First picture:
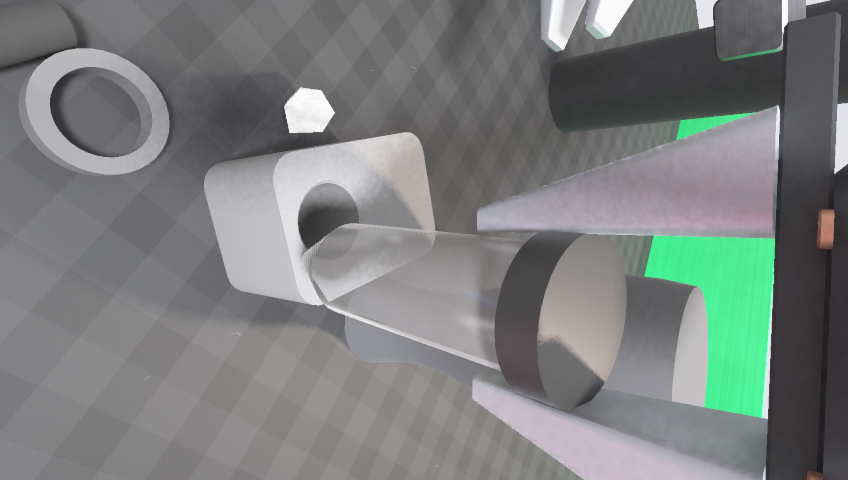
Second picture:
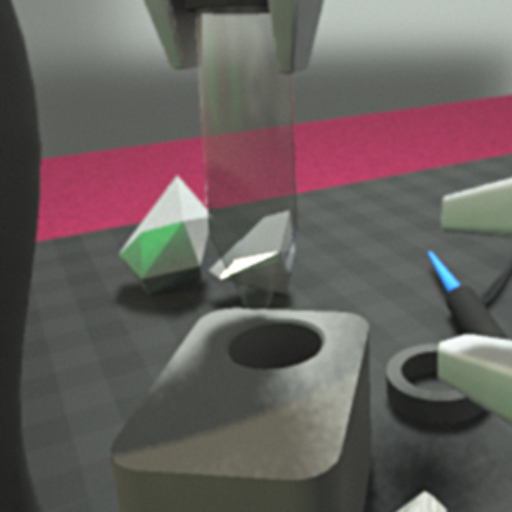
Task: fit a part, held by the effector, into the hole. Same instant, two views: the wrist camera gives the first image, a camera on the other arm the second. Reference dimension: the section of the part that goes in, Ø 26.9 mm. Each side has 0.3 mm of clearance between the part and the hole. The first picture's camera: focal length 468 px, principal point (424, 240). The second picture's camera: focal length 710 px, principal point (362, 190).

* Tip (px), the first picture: (311, 259)
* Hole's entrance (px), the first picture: (332, 221)
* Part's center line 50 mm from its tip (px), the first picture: (411, 281)
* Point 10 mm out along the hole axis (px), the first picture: (351, 221)
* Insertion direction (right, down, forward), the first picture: [-0.77, -0.03, 0.63]
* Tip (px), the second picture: (257, 307)
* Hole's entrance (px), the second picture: (275, 342)
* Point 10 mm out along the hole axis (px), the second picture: (273, 311)
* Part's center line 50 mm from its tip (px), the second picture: (249, 146)
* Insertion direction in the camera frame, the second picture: [0.02, 0.95, 0.30]
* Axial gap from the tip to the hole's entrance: 3.5 mm
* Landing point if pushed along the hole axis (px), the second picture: (258, 317)
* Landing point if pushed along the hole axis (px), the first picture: (304, 258)
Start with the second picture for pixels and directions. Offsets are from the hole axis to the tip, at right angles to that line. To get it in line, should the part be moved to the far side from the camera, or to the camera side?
To the camera side, 16.6 mm.
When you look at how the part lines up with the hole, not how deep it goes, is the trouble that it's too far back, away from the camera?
Yes
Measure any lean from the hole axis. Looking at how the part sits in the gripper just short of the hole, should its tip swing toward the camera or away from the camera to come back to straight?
Its tip should swing 8° away from the camera.
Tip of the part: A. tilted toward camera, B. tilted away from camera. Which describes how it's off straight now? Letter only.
A
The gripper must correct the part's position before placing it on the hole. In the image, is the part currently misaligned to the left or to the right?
To the left
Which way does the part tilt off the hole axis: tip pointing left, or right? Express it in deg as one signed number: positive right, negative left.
-1
